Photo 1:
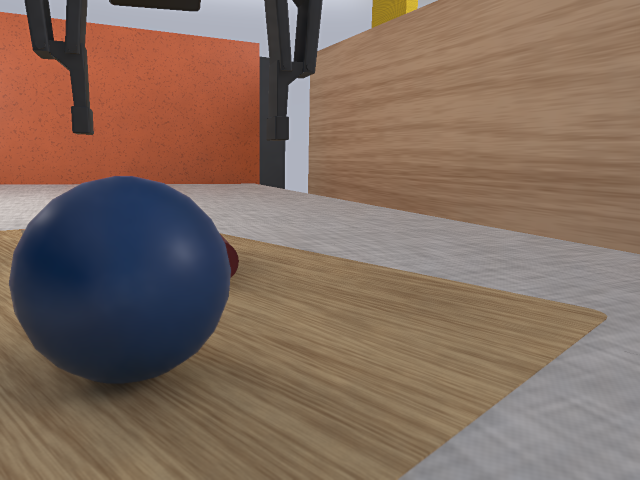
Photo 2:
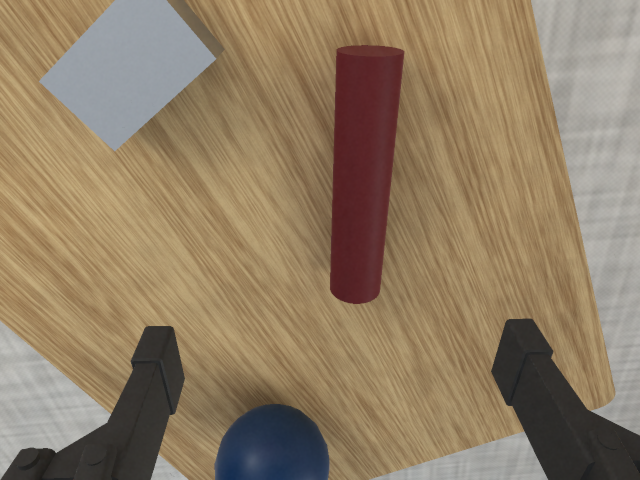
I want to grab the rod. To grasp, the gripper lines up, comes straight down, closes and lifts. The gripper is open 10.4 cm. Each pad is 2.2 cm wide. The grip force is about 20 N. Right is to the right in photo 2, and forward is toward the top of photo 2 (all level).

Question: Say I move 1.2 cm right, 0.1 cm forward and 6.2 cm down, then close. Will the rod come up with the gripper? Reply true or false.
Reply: false

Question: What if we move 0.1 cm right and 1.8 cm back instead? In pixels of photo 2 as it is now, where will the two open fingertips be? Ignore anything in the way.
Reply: (190, 391) and (488, 384)

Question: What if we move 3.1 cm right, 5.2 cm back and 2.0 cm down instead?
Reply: (285, 405) and (526, 399)

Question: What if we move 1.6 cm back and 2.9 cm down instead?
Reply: (203, 328) and (462, 323)

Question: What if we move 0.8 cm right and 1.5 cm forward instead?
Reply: (198, 317) and (532, 311)

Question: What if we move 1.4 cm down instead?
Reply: (189, 323) and (482, 318)

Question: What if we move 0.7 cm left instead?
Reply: (159, 354) and (477, 347)

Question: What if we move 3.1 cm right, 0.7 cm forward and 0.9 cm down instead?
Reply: (276, 315) and (582, 309)
